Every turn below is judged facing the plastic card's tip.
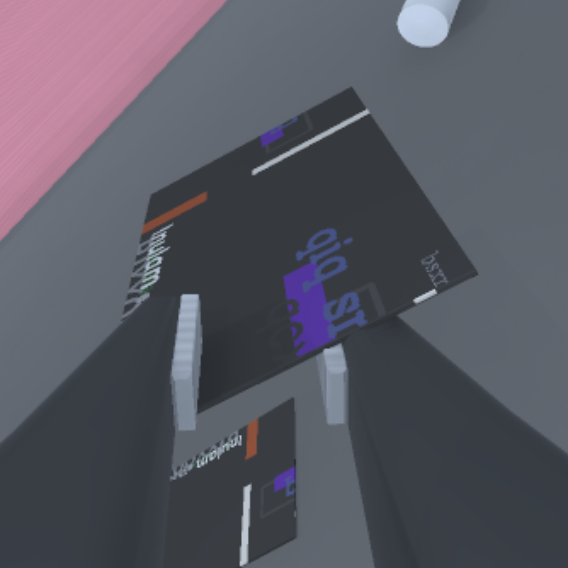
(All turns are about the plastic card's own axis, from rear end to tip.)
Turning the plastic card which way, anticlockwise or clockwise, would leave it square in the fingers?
anticlockwise

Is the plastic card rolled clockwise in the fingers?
yes

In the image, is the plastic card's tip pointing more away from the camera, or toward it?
away
